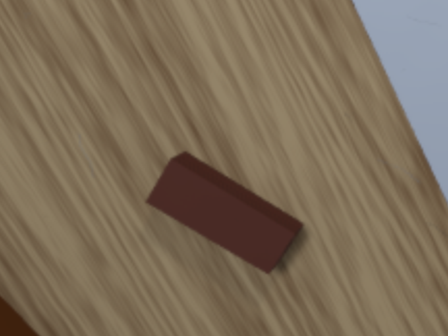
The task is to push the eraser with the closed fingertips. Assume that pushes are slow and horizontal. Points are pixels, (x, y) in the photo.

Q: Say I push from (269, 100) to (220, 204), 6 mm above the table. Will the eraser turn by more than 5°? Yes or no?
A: Yes
